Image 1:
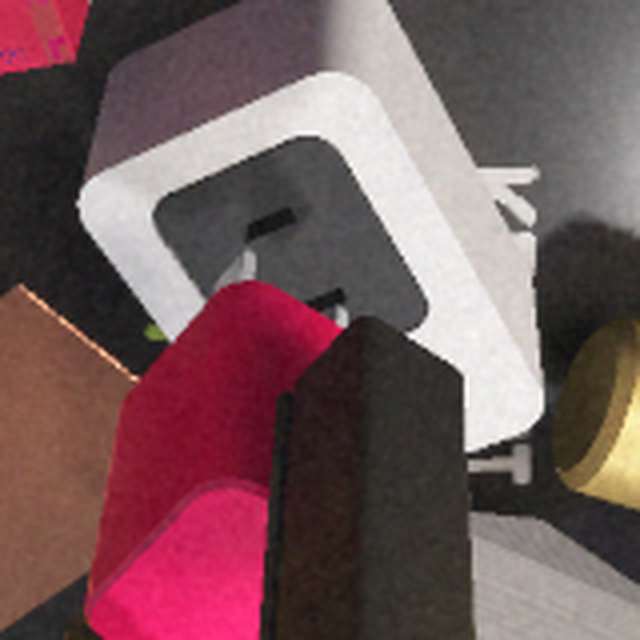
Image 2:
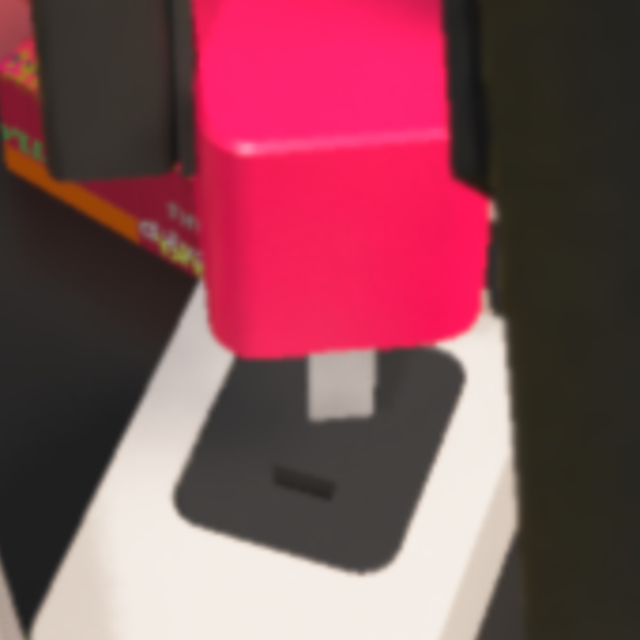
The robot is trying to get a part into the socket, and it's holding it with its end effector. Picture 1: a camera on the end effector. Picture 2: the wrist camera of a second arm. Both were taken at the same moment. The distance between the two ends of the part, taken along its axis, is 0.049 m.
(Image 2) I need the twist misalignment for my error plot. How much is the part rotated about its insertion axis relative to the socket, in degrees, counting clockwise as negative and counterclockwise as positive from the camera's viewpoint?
26°
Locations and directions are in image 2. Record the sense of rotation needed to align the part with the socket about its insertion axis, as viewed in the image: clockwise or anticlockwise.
clockwise
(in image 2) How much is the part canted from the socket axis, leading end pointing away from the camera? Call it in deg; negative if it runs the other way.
0
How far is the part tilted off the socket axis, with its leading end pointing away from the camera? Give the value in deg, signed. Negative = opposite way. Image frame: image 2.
0
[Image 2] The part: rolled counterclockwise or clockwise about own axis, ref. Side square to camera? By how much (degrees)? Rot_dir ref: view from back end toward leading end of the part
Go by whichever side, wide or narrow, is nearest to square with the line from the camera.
7 deg counterclockwise
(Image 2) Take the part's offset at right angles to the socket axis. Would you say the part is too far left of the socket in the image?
No
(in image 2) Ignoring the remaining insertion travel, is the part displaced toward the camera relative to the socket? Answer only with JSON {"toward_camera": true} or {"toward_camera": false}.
{"toward_camera": false}
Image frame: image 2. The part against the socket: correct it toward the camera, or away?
toward the camera
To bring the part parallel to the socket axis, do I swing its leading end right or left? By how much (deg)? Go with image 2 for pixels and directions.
0 deg
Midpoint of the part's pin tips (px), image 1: (281, 296)
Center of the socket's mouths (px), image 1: (293, 265)
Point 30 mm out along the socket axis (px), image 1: (281, 431)
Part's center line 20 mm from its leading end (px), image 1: (272, 411)
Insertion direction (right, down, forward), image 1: [0.00, -0.71, 0.70]
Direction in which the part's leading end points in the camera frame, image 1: [0.00, -0.72, 0.70]
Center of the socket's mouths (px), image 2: (321, 434)
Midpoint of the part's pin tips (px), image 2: (333, 362)
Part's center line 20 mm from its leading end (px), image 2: (334, 237)
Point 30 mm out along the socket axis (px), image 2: (325, 250)
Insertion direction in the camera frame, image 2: [-0.01, 0.63, 0.77]
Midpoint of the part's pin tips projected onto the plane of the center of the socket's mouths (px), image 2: (332, 417)
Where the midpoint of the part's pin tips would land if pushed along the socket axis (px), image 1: (285, 249)
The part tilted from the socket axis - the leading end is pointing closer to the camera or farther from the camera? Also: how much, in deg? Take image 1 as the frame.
0 deg
